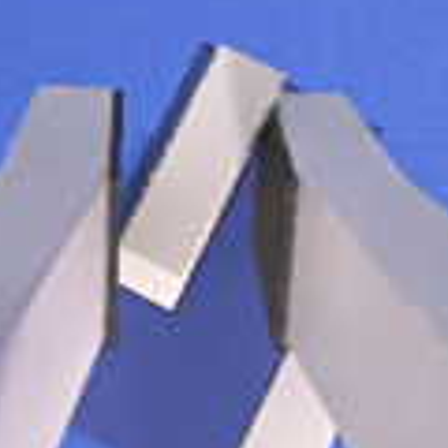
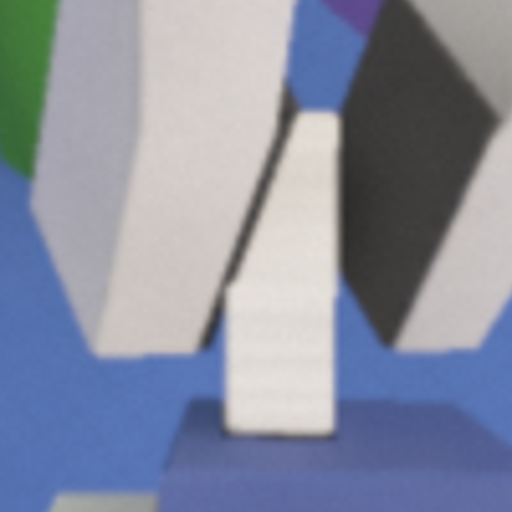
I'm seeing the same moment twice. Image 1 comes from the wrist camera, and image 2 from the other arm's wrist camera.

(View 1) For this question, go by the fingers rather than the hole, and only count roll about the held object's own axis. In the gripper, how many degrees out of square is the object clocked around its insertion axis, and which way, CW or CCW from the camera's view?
26° CW

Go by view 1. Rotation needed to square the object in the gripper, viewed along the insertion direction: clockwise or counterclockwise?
Counterclockwise
